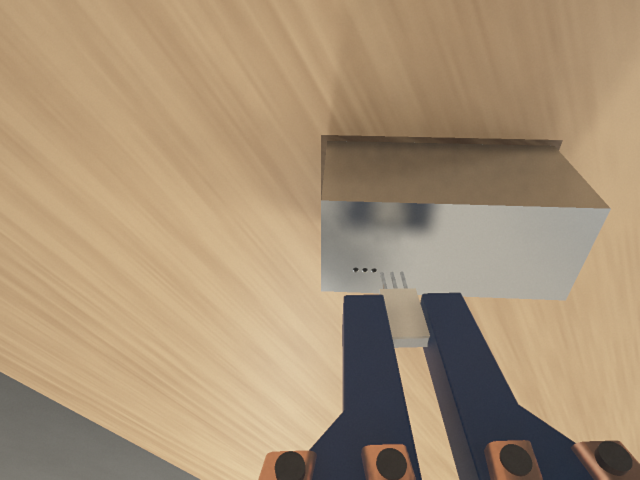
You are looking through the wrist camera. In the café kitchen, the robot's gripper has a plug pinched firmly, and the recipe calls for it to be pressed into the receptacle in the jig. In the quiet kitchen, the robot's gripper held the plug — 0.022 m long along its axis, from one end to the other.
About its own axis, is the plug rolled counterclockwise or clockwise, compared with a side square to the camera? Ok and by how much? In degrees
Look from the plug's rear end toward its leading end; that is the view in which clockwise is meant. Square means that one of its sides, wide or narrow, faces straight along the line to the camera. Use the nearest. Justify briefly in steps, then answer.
Across its leading end, its midline runs from (380, 273) to (403, 272)
Square to the camera, that would run from (380, 275) to (403, 270)
So it's rolled about 16° clockwise
Answer: 16° clockwise

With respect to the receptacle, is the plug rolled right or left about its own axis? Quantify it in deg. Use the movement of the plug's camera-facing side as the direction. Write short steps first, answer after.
Across its leading end, its midline runs from (380, 273) to (403, 272)
Matched to the receptacle, that would run from (380, 273) to (403, 272)
So it's rolled about 0°
Answer: 0°

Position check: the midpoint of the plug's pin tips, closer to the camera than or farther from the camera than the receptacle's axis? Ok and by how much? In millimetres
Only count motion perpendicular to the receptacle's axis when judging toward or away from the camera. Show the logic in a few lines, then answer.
Leading end at (391, 273), receptacle at (364, 270)
Gap along the axis ≈ 7.2 mm
Pushed straight in, it lands at (389, 255)
Its miss has a component of 13.3 px closer to the camera
Scale that way ≈ 2.8 px/mm
Offset = 13.3 / 2.8 = 4.8 mm
Answer: 4.8 mm closer
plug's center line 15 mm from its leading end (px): (402, 317)
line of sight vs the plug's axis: 43°
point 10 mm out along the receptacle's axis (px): (366, 295)
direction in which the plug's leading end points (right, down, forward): [-0.03, -0.61, 0.79]
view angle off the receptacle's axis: 41°
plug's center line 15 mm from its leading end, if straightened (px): (397, 317)
